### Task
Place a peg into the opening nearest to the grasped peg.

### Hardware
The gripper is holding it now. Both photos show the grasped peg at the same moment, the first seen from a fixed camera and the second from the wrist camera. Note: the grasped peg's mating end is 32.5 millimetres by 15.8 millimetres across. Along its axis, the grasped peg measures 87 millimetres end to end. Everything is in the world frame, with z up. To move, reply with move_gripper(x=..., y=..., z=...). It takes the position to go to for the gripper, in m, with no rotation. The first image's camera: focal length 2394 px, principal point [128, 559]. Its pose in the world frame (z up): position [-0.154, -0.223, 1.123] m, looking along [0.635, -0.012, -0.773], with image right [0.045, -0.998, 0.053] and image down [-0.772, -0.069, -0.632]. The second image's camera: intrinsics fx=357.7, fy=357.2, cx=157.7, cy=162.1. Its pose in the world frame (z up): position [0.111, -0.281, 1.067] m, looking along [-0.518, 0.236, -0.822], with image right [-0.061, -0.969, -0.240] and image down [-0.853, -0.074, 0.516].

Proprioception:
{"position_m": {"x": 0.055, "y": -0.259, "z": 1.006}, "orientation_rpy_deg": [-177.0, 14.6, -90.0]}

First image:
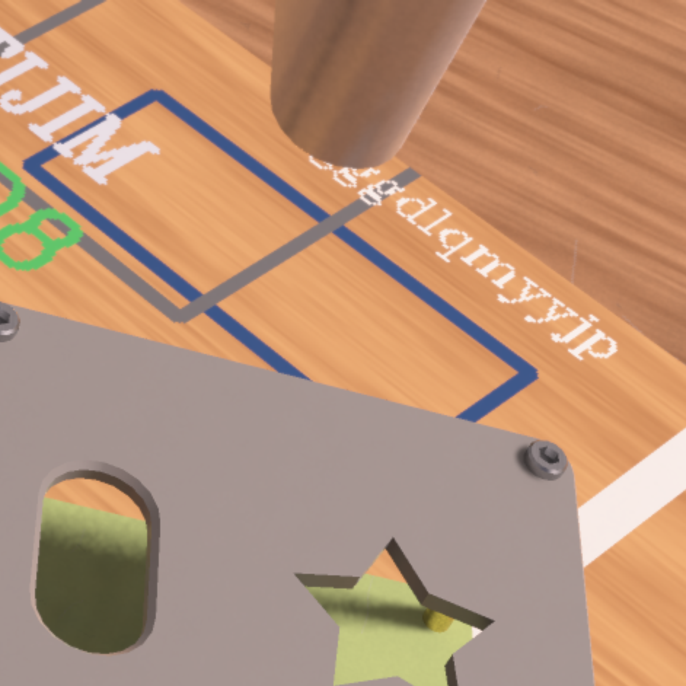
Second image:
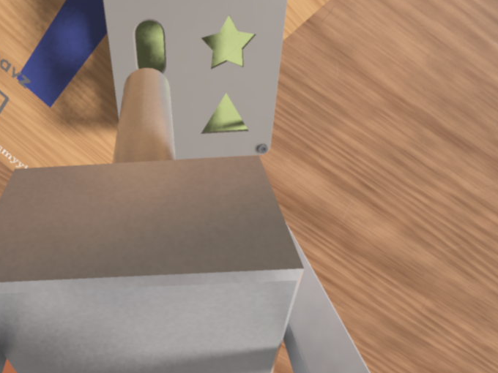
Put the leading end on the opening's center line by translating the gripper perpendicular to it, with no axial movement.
move_gripper(x=0.054, y=-0.258, z=1.006)
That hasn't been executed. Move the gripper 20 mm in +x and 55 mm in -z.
move_gripper(x=0.075, y=-0.259, z=0.951)
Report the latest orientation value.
[-177.0, 14.6, -90.0]
